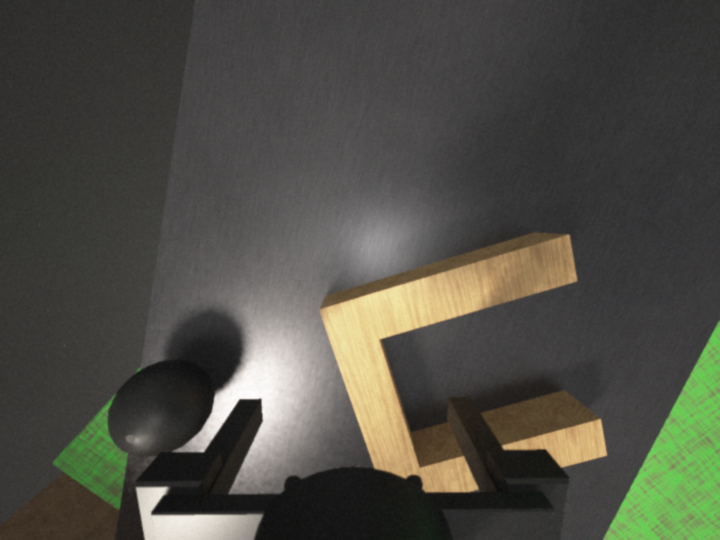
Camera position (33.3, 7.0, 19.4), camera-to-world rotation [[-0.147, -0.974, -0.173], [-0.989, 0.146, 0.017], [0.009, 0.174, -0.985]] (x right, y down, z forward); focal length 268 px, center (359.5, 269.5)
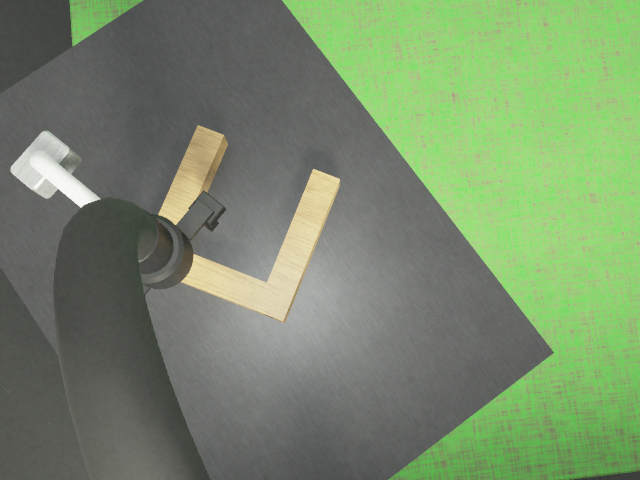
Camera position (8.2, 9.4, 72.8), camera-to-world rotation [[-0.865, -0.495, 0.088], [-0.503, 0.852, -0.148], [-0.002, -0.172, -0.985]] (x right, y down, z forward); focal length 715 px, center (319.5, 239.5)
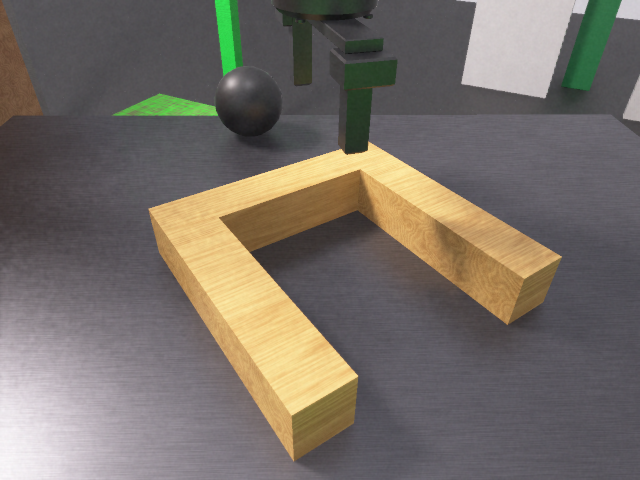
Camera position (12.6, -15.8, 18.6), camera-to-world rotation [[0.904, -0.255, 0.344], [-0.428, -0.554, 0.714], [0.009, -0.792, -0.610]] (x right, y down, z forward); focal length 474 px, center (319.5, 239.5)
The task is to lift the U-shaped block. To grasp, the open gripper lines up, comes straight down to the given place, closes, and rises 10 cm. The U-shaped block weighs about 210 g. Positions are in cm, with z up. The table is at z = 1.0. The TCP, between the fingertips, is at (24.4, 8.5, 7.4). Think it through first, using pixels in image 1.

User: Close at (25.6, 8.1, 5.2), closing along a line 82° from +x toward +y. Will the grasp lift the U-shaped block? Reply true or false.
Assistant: Open fingertips: (278, 360) and (437, 360)
Their height above the table: 4.2 cm
Way in: clear.
Between the pads: nothing. They close 1.1 cm short of it.
Answer: false
